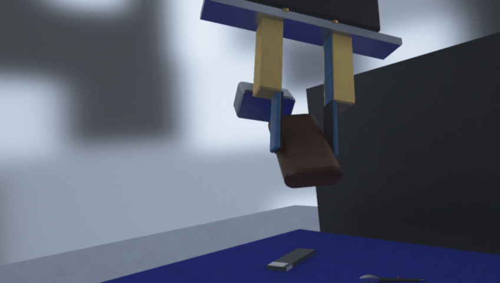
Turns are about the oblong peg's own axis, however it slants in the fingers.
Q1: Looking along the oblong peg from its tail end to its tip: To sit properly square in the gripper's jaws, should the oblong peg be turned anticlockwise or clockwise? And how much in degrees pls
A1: 15° anticlockwise
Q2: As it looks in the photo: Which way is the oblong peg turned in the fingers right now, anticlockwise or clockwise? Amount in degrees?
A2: 15° anticlockwise
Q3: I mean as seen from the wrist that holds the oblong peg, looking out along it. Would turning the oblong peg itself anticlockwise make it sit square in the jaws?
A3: Yes
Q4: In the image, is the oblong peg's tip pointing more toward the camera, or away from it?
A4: Toward
